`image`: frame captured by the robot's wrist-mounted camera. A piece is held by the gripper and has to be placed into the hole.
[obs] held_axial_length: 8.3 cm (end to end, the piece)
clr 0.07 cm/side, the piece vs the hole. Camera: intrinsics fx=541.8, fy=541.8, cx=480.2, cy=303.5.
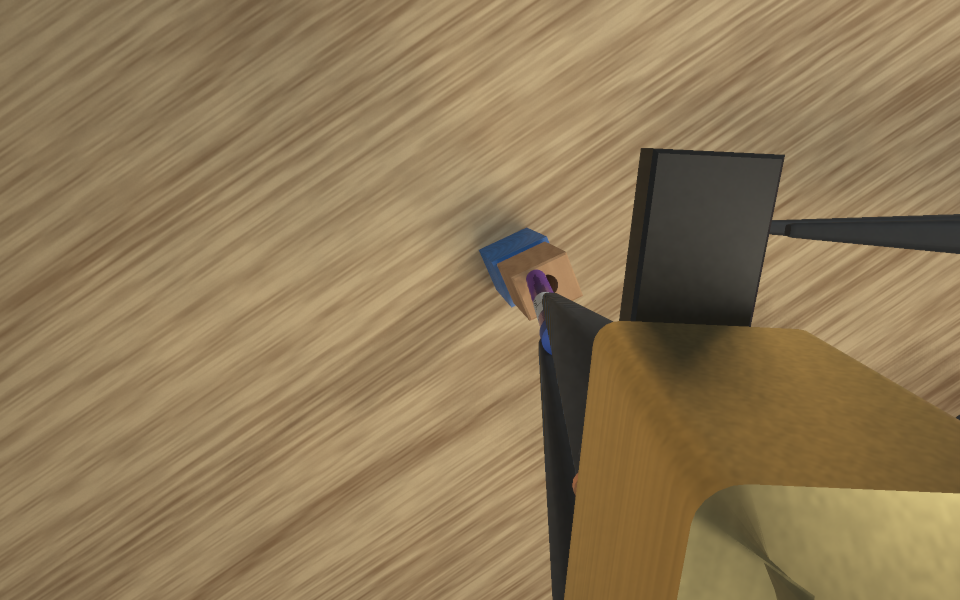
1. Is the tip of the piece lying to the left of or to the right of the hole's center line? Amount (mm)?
left, 7.3 mm

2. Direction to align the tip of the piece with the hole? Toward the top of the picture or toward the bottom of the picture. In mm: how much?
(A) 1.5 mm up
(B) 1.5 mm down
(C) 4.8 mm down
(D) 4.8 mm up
C

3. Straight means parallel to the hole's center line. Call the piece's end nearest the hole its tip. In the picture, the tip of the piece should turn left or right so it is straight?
left

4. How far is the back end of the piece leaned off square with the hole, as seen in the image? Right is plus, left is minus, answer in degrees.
-9.6°

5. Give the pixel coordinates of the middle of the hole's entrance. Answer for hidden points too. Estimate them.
(547, 285)

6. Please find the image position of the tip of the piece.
(535, 279)

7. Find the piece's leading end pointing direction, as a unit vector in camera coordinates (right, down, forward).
[0.01, -0.29, 0.96]

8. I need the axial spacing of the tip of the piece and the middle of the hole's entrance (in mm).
5.9 mm

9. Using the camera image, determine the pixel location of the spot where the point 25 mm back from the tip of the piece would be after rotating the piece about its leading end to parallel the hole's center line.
(551, 290)

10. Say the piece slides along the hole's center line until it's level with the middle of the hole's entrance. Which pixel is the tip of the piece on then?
(532, 276)
